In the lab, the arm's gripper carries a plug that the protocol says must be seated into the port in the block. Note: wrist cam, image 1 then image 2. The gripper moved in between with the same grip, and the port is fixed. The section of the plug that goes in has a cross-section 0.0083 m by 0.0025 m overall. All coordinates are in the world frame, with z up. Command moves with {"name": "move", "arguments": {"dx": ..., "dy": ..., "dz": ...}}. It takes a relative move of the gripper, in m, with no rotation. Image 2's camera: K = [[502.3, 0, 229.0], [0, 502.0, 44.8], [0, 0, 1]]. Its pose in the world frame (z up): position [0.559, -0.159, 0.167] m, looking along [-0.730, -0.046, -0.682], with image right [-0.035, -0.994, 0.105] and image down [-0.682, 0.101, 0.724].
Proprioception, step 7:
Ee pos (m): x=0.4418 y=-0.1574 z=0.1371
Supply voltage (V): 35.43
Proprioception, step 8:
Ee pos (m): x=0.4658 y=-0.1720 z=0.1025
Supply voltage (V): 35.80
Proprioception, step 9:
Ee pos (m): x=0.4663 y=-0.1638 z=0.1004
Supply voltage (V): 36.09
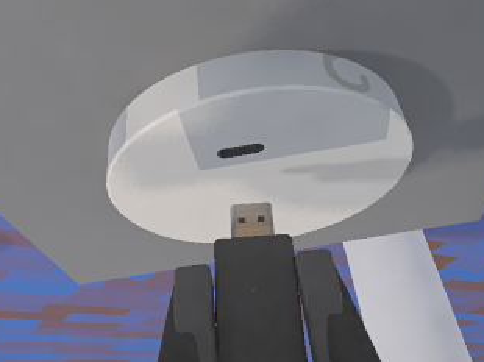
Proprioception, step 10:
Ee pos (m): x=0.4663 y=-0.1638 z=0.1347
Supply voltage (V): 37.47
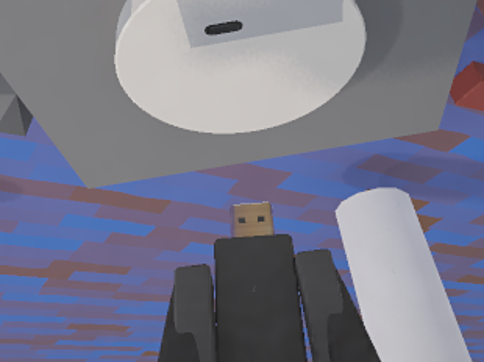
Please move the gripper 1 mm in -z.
{"name": "move", "arguments": {"dx": 0.0000, "dy": 0.0000, "dz": -0.0010}}

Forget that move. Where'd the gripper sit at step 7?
x=0.4418 y=-0.1574 z=0.1371
